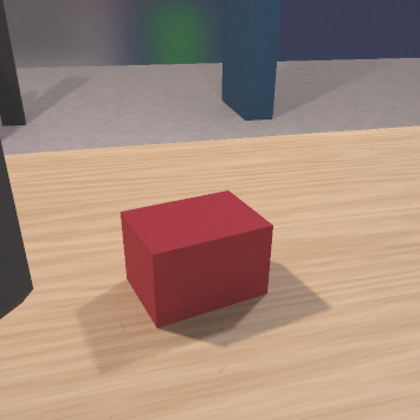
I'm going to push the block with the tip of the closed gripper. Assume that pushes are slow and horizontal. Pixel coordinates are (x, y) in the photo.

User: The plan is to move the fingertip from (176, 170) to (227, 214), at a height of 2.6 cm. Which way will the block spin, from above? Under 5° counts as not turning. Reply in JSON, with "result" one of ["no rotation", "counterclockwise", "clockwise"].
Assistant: {"result": "clockwise"}
